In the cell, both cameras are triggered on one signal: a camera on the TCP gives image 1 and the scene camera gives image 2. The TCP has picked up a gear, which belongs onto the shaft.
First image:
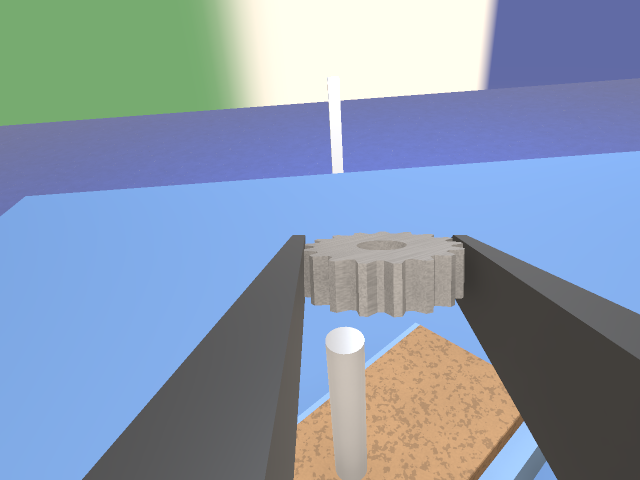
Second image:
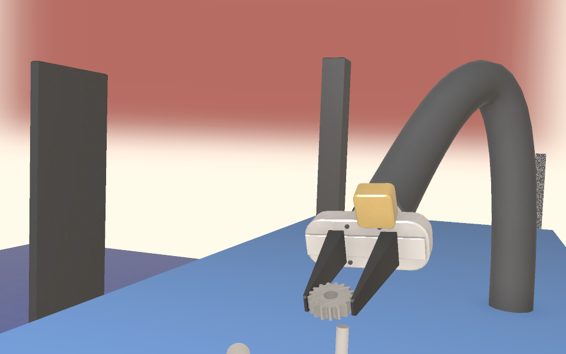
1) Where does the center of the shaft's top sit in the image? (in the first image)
[344, 339]
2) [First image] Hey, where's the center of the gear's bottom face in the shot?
[382, 289]
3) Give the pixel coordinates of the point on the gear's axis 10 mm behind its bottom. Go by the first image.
[381, 250]
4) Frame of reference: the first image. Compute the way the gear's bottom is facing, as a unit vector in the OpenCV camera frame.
[0.04, 0.98, 0.18]
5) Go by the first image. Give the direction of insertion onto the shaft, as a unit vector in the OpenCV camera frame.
[0.07, 0.86, 0.51]
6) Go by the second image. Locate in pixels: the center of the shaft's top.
[342, 326]
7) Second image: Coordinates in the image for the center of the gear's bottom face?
[331, 306]
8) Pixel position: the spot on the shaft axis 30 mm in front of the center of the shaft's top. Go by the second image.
[344, 291]
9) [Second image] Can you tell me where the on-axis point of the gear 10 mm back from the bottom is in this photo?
[330, 296]
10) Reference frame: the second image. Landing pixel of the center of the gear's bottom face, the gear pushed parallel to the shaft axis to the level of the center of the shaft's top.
[331, 324]
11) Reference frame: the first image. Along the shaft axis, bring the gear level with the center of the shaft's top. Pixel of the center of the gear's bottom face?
[381, 336]
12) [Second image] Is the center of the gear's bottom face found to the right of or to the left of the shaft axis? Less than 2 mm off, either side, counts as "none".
left
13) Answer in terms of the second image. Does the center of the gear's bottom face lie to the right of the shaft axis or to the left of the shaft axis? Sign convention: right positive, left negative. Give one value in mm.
-10
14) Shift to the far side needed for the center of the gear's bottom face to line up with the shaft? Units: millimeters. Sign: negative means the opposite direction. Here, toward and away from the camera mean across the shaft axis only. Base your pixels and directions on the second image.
-2
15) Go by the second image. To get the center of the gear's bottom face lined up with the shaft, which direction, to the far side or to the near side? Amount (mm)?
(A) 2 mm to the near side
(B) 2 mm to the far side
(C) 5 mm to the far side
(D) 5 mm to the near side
A
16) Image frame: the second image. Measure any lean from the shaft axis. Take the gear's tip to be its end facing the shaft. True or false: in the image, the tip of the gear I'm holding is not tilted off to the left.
True
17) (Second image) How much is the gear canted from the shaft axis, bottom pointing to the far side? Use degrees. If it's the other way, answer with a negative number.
19.2
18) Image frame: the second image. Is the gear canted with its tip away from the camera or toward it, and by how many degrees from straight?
Tip away from the camera, 19.2°
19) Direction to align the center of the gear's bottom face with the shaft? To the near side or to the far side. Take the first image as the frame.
near side
